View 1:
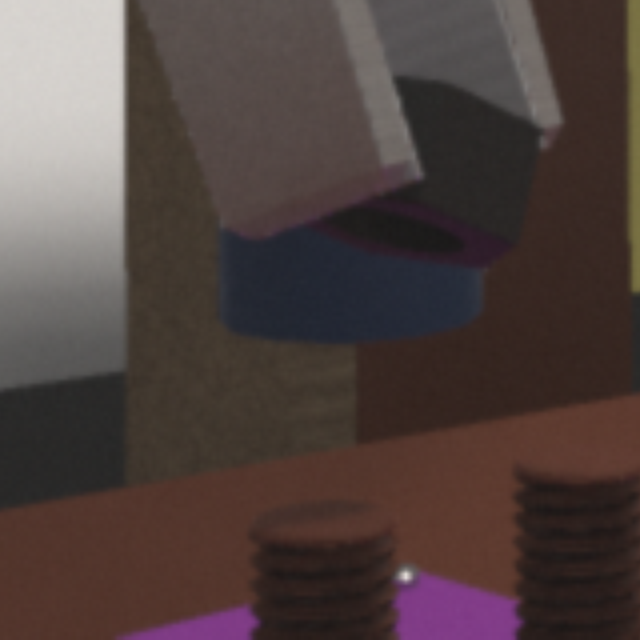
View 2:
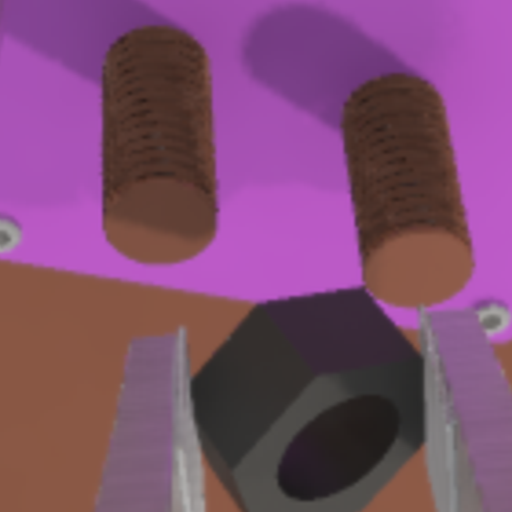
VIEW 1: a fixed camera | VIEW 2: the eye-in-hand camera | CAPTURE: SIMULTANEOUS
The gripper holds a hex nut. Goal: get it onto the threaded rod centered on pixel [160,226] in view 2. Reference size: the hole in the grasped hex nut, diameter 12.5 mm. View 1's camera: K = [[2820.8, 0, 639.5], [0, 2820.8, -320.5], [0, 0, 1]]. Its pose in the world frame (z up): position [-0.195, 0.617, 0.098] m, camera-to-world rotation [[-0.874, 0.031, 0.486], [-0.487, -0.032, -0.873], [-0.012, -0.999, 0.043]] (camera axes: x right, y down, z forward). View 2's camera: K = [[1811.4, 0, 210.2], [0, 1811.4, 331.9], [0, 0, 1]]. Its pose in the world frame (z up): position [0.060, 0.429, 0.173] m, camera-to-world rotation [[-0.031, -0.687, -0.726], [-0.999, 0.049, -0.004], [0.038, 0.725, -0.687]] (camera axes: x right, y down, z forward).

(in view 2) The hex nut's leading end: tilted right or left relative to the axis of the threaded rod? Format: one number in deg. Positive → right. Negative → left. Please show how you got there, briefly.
Leading end at (281, 373)
10 mm back along its center line: (337, 447)
If it were straight, that would be at (289, 458)
The difference has a component of 49.7 px right
At about 11.45 px/mm, that's 49.7 / 11.45 = 4.3 mm
Its tail end leans asin(4.3 / 10) = 25° that way, so its leading end points left
Final answer: -25

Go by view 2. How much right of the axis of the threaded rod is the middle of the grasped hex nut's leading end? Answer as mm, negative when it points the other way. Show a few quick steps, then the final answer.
Leading end at (281, 373), threaded rod at (160, 226)
Gap along the axis ≈ 21.0 mm
Pushed straight on, it lands at (267, 216)
Its miss has a component of 107.7 px right
Scale that way ≈ 10.09 px/mm
Offset = 107.7 / 10.09 = 10.7 mm
Final answer: 10.7
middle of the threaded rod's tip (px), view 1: (324, 517)
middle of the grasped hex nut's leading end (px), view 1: (391, 229)
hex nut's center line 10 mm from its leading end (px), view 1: (420, 114)
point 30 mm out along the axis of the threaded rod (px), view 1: (321, 134)
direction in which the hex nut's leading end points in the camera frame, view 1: [-0.20, 0.89, -0.42]
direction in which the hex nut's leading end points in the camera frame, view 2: [-0.47, -0.63, 0.62]
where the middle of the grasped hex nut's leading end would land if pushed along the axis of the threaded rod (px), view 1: (393, 487)

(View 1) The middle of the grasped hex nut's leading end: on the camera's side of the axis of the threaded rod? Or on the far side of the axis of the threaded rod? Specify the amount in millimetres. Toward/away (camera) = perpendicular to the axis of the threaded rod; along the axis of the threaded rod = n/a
9.1 mm to the far side

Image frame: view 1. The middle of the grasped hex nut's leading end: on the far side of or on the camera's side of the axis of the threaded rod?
far side
